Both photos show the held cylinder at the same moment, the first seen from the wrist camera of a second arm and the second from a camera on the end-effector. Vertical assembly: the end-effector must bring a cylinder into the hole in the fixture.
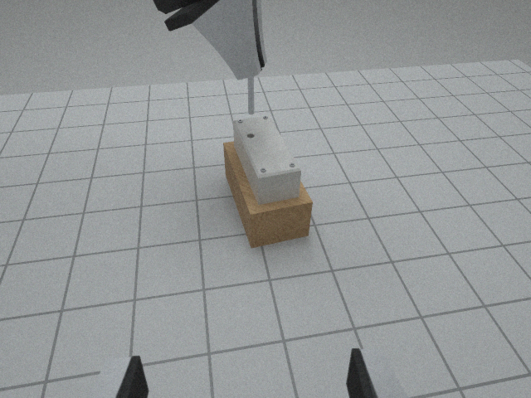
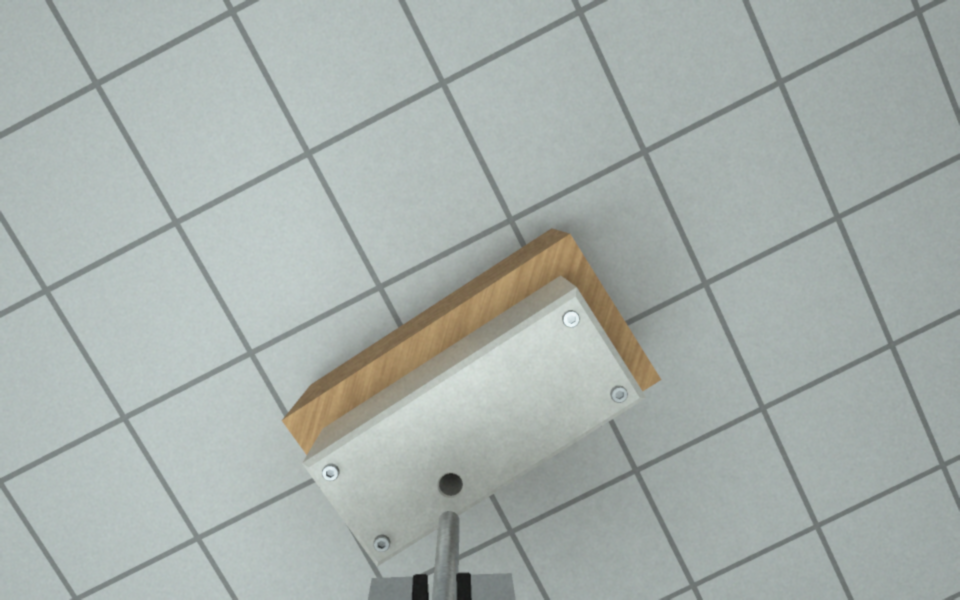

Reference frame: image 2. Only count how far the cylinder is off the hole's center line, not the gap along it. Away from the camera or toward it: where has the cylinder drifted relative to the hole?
Toward it
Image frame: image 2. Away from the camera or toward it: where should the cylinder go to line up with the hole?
Away from it
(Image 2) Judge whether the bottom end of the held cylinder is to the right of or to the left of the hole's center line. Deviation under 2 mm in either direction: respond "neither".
neither
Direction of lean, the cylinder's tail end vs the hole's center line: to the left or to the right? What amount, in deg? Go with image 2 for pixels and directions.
left, 1 deg
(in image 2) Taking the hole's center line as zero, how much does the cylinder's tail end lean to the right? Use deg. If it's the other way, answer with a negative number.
-1
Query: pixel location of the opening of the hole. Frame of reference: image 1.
(250, 135)
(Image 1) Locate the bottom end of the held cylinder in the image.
(251, 113)
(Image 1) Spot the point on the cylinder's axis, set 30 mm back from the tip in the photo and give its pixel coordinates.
(250, 78)
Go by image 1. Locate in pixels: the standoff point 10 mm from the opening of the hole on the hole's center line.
(250, 125)
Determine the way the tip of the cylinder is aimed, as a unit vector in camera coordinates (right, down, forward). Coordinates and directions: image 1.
[-0.02, 0.75, 0.66]
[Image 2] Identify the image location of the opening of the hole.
(450, 485)
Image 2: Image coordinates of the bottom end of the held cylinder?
(449, 519)
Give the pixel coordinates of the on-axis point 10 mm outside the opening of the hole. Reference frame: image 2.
(450, 502)
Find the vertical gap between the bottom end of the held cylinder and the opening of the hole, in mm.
21 mm
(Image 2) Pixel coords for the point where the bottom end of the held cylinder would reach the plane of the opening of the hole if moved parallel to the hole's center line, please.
(450, 482)
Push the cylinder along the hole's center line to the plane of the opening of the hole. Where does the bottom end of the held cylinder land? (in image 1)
(251, 135)
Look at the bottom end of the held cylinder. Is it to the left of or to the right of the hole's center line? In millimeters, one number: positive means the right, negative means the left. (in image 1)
+1
